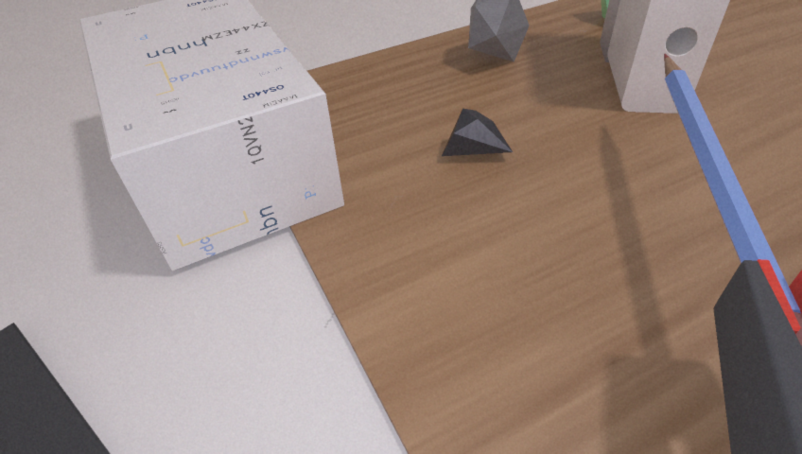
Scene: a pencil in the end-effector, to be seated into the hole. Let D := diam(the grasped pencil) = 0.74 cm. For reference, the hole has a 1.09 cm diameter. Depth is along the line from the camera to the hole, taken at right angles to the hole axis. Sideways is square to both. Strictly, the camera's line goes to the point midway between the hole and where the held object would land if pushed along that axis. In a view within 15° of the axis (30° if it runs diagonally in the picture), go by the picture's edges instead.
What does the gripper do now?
Move the pencil 6.4 mm to the right and 5.4 mm away from the viewer. Then push it straight in.
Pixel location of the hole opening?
[681, 41]
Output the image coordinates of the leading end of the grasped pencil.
[664, 54]
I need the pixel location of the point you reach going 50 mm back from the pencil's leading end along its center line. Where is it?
[701, 136]
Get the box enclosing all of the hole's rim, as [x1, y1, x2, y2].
[665, 27, 697, 55]
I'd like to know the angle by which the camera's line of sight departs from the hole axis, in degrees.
31°
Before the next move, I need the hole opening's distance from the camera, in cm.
23.3 cm
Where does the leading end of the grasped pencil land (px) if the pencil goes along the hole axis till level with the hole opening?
[658, 40]
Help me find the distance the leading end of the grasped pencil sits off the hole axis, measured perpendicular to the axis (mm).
8.4 mm
